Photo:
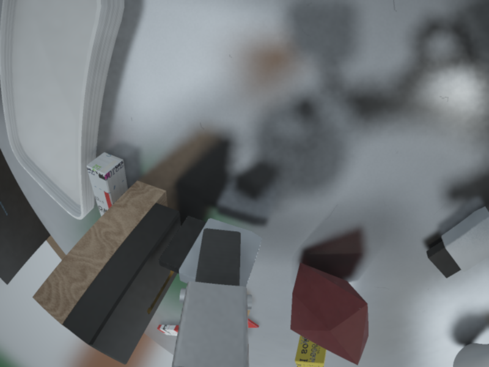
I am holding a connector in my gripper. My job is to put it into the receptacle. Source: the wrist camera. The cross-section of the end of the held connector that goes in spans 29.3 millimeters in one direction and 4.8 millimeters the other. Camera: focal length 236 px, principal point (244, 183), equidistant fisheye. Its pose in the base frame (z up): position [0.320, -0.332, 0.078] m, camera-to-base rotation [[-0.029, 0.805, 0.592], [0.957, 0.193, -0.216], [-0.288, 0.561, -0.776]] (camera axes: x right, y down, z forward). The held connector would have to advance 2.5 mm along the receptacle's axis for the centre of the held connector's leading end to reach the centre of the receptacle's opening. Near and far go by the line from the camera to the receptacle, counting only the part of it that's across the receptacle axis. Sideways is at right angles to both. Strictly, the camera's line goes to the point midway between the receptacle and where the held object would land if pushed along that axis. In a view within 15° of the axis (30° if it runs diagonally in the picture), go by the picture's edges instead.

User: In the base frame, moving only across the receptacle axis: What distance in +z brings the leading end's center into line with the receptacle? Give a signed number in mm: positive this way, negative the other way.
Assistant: 15.7
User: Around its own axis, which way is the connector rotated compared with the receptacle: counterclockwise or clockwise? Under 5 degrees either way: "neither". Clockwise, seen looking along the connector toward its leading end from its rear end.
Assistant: neither
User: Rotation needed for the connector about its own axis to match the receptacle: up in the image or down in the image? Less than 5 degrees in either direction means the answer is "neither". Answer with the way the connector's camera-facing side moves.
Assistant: neither
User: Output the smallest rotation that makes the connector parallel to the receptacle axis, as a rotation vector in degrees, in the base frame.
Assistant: [0, 0, 0]
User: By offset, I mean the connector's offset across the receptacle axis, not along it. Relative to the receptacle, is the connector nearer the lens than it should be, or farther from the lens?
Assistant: Nearer
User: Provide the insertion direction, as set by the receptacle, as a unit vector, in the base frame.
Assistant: [-0.11, -0.99, 0.00]
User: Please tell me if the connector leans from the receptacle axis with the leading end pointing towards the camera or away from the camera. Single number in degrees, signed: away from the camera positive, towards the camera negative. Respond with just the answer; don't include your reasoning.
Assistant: 0
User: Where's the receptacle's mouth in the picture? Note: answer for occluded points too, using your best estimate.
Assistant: (161, 289)
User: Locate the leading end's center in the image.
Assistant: (174, 239)
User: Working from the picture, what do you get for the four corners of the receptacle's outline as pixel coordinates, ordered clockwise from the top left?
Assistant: (173, 265), (174, 270), (148, 315), (146, 311)
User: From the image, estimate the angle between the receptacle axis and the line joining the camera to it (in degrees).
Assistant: 71
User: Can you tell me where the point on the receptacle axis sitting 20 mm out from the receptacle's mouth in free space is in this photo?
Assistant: (196, 304)
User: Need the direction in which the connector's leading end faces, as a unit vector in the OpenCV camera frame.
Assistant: [-0.95, -0.28, 0.15]
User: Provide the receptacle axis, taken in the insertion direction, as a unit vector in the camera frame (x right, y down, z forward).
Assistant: [-0.95, -0.28, 0.15]
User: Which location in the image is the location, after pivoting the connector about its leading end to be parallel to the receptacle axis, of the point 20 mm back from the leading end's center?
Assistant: (214, 254)
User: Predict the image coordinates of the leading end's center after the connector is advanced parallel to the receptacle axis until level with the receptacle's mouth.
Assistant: (169, 237)
